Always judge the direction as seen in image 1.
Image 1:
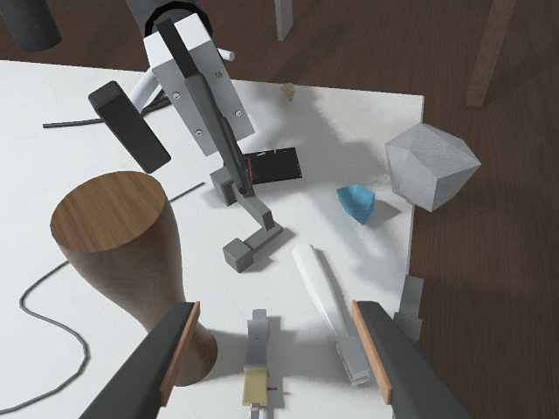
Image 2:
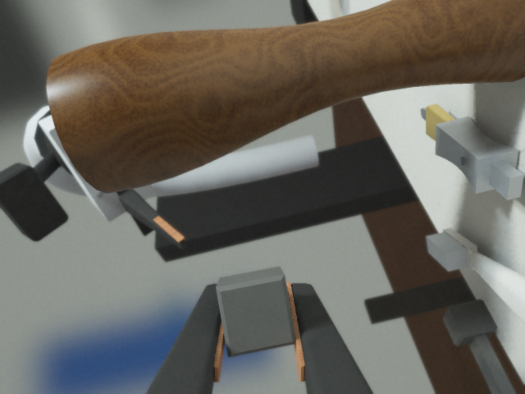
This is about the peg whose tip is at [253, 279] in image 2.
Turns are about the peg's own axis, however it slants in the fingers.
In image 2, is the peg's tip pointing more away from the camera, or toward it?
away
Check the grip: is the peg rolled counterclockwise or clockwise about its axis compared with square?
clockwise
